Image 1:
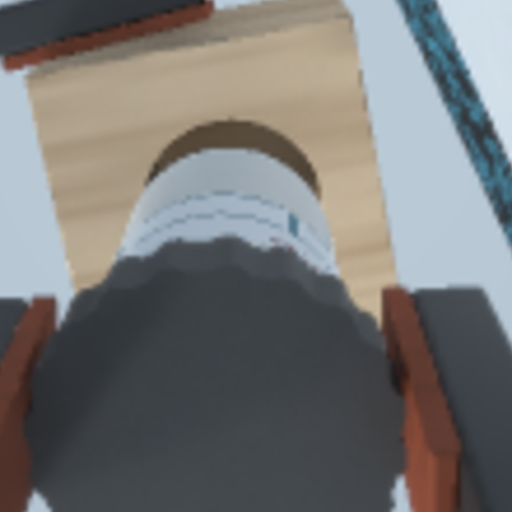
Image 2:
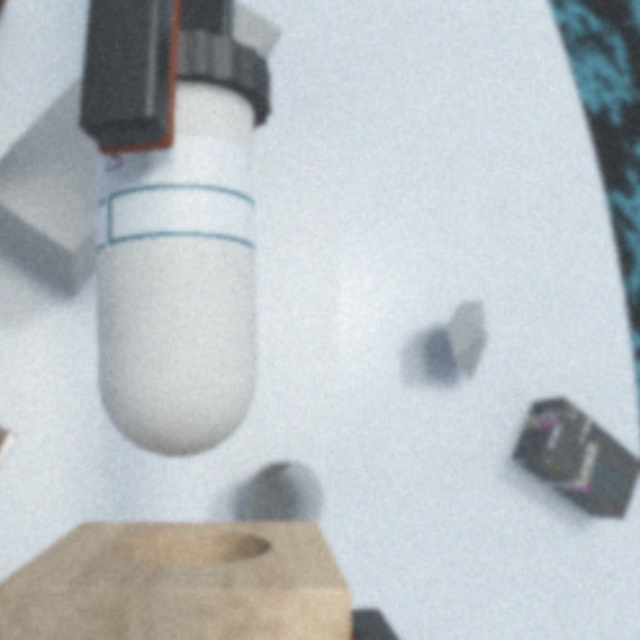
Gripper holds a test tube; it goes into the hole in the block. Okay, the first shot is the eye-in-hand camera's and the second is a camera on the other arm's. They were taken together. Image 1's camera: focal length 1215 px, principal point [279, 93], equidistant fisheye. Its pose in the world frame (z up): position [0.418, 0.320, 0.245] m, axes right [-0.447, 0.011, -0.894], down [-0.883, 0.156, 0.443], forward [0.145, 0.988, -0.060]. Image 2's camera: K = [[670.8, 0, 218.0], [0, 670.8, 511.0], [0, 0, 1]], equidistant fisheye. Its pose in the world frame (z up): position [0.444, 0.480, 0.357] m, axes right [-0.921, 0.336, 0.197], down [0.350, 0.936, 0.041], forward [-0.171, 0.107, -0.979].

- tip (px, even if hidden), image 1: [230, 223]
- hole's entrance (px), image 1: [232, 208]
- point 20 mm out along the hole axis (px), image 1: [229, 249]
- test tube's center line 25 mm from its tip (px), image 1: [225, 284]
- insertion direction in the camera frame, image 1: [-0.02, -0.18, 0.98]
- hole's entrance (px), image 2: [192, 545]
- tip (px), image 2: [178, 456]
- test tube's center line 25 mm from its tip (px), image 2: [176, 301]
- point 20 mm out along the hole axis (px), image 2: [190, 423]
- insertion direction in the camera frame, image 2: [0.01, 0.99, 0.17]
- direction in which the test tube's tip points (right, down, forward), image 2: [0.01, 0.99, 0.17]
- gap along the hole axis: 14.7 mm
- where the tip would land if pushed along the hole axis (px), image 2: [180, 545]
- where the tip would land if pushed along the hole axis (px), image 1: [232, 194]
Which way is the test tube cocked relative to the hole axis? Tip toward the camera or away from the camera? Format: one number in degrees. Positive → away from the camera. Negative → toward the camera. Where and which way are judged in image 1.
0.0
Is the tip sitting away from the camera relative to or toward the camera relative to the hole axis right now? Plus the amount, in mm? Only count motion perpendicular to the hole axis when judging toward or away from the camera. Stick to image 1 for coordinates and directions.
2.0 mm toward
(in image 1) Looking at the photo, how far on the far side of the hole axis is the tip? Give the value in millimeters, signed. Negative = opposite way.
-2.0
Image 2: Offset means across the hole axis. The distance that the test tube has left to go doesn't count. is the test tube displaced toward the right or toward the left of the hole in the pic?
toward the left
